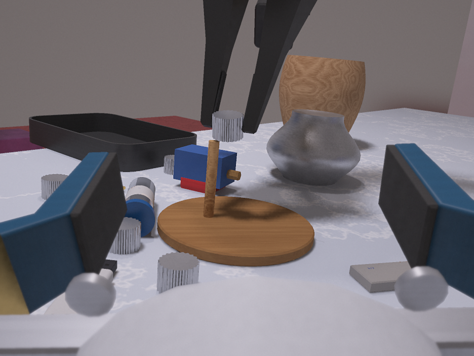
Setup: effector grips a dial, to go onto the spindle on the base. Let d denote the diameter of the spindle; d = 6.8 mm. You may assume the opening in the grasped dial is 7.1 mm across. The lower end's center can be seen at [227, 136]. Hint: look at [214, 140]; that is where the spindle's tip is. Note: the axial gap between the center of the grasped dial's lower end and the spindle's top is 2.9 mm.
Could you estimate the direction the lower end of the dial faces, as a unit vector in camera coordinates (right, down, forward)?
[-0.03, 0.90, 0.43]
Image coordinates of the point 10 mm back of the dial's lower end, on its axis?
[227, 121]
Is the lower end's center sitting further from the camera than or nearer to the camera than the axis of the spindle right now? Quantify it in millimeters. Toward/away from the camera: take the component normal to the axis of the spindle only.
Hard to tell from this view: probably between 9 mm nearer and 5 mm further. I'd look again from closer, or from another side.
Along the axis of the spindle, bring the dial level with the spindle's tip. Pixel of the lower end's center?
[227, 141]
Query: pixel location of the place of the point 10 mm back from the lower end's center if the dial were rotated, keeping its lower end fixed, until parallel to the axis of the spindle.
[229, 120]
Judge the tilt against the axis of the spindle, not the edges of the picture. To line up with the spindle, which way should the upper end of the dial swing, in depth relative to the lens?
Away from the lens
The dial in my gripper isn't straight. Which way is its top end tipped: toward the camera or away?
Toward the camera.
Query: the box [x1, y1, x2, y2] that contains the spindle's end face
[208, 139, 219, 142]
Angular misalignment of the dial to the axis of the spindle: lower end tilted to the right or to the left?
right
